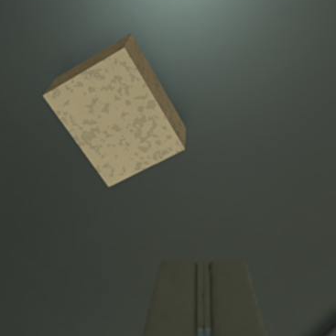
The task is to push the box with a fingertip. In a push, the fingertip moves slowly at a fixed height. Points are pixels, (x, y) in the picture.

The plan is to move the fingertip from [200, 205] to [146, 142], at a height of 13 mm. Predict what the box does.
It slides along with almost no turn.
